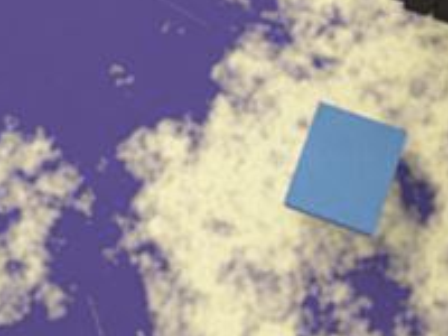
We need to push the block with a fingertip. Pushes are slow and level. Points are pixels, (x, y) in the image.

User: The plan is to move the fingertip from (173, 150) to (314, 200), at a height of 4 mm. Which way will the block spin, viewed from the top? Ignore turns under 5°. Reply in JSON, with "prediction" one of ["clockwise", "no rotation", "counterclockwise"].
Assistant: {"prediction": "counterclockwise"}
